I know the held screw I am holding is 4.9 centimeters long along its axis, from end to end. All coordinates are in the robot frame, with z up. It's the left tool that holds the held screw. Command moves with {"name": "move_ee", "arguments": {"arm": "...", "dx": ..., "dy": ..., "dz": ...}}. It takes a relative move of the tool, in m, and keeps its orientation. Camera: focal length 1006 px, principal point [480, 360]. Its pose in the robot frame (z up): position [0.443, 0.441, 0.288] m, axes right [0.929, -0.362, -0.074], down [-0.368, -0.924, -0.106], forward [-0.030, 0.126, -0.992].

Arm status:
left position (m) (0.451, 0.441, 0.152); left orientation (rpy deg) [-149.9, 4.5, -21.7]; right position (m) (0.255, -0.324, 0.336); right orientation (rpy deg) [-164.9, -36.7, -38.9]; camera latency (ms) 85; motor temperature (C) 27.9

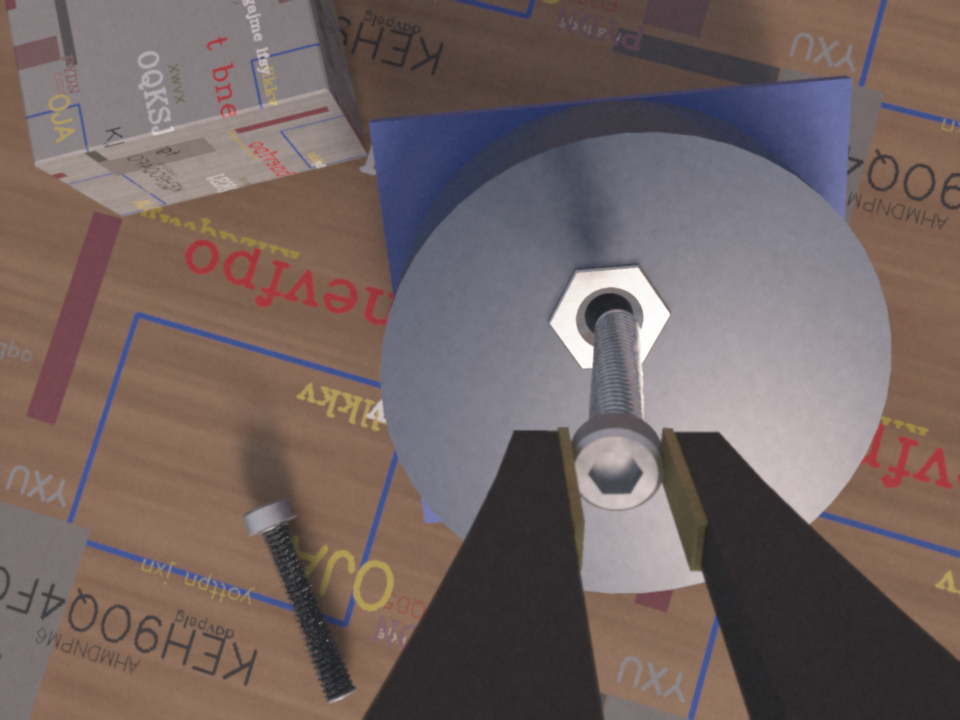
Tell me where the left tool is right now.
(0.451, 0.441, 0.152)
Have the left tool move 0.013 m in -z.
{"name": "move_ee", "arguments": {"arm": "left", "dx": 0.000, "dy": 0.000, "dz": -0.013}}
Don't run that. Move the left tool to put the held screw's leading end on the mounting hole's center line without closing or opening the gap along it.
{"name": "move_ee", "arguments": {"arm": "left", "dx": -0.001, "dy": -0.003, "dz": -0.002}}
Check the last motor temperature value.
27.9 C
